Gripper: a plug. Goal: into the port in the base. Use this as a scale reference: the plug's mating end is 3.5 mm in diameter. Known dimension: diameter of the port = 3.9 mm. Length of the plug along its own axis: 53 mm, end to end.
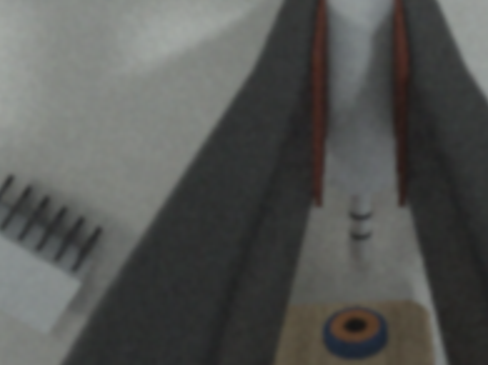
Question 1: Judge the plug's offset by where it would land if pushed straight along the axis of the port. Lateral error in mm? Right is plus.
1.5 mm

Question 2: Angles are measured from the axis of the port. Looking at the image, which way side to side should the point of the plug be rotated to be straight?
Right

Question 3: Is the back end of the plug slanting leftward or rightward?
It slants rightward.

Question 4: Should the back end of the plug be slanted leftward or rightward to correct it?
It should be slanted leftward.

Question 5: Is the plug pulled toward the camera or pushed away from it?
pushed
